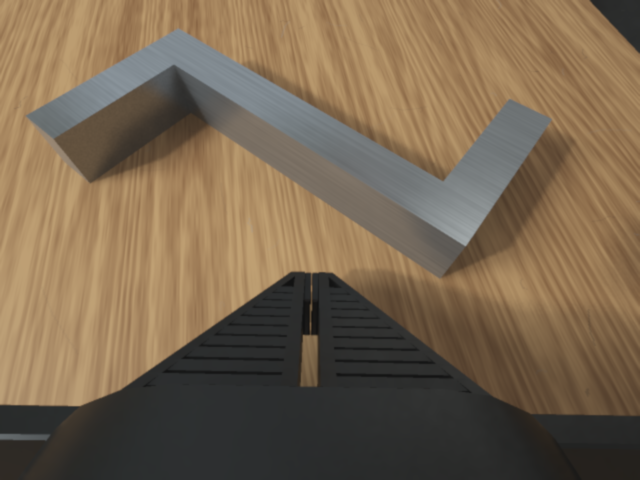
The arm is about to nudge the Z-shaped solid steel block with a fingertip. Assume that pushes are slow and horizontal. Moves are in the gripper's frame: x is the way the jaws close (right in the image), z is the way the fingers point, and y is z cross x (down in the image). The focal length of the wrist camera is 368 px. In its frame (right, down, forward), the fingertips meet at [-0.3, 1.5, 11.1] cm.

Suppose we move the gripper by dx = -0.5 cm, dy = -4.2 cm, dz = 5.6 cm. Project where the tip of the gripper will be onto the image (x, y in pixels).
[302, 121]

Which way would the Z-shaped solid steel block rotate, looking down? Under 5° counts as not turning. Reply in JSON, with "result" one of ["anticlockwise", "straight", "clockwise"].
{"result": "anticlockwise"}
